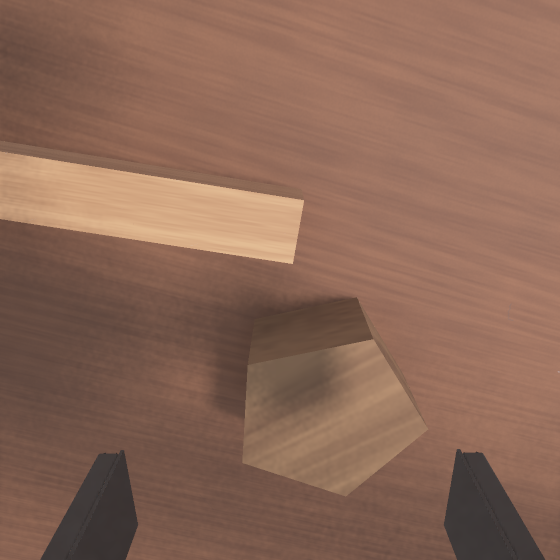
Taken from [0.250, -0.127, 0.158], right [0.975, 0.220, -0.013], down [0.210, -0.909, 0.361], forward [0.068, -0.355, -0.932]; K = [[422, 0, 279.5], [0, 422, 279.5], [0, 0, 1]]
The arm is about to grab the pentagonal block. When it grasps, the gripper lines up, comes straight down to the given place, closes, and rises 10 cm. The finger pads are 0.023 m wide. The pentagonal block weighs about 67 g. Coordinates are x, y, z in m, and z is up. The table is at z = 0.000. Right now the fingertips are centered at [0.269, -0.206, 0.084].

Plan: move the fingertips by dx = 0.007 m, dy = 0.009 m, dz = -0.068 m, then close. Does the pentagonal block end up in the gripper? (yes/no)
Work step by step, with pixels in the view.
Open fingertips: [214, 326] and [411, 325]
Their height above the table: 0.016 m
Way in: clear.
The fingers overlap it by 0.019 m from their tips.
Width at the pads: 0.051 m
Once gripped, the pads press on it about 20° from head-on.
Weight: about 67 g
Center of mass: [323, 392], 0.026 m horizontally from the middle of where it's gripped
The pads can hold that.
Answer: yes

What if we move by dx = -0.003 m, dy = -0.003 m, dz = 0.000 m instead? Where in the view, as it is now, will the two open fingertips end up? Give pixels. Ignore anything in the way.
[118, 495] and [433, 495]
